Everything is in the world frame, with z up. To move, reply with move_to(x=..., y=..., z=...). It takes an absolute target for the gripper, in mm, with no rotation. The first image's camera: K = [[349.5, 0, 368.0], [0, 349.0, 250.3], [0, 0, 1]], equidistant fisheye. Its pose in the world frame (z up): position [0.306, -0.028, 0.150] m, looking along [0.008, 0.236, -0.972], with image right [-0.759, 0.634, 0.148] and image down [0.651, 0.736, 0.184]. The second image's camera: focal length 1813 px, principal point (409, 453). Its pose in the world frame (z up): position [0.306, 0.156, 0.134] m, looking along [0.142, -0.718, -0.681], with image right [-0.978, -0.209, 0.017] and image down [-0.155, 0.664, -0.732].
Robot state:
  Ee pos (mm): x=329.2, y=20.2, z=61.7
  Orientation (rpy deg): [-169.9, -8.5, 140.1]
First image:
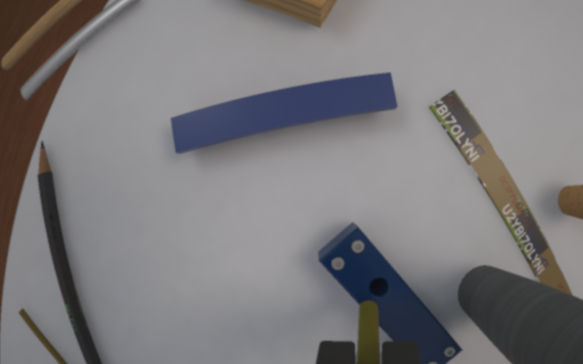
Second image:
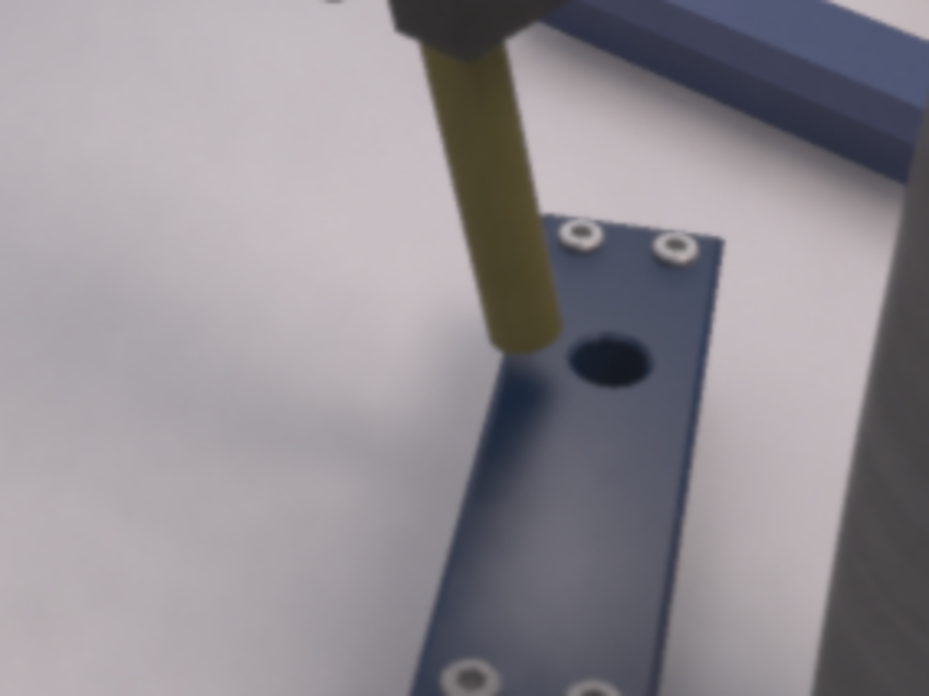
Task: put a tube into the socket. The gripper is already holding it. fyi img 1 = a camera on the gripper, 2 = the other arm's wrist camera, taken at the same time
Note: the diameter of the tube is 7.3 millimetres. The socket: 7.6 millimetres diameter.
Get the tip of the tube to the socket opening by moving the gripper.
move_to(x=320.9, y=17.9, z=57.7)
